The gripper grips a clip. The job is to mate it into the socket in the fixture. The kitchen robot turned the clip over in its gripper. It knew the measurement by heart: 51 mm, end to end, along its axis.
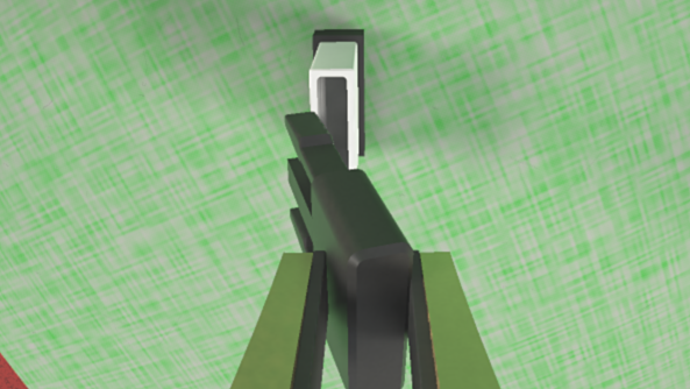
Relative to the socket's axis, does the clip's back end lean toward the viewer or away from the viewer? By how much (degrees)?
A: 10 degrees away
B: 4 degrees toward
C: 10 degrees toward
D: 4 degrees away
D
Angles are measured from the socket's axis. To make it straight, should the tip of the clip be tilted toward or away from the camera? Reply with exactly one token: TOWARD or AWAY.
AWAY
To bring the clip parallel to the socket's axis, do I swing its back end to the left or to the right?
left
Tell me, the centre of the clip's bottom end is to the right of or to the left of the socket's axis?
left
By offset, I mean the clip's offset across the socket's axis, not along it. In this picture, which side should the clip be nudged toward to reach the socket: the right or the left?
It should be nudged toward the right.
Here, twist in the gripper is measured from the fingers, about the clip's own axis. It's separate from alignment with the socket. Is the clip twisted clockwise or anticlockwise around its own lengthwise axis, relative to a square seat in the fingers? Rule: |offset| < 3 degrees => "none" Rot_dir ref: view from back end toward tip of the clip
none
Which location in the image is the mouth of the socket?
(333, 134)
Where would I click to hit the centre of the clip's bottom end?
(302, 167)
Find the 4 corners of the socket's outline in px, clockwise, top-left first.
(316, 76), (347, 75), (349, 190), (320, 190)
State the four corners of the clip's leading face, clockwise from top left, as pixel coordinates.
(284, 114), (315, 110), (318, 214), (290, 219)
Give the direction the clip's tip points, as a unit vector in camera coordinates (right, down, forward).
[-0.31, -0.40, 0.86]
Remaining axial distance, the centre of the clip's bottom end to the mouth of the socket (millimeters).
20 mm
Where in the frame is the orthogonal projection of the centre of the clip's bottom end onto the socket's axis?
(328, 167)
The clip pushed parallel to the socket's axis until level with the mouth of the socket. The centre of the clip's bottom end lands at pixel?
(310, 134)
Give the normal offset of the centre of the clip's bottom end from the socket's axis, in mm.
5
